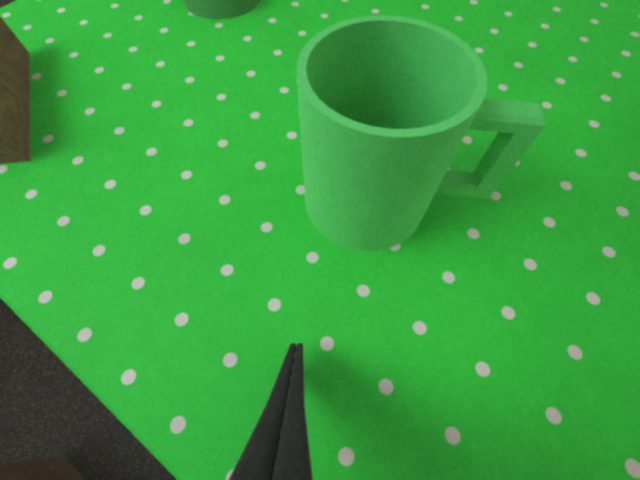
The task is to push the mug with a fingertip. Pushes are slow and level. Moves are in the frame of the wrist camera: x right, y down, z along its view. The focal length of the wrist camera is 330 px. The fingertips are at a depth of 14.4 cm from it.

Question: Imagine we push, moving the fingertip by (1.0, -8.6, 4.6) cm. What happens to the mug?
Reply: It slides, and turns clockwise by about 30° (seen from above).

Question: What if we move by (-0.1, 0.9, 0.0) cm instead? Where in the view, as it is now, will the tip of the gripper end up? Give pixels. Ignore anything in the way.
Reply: (293, 379)
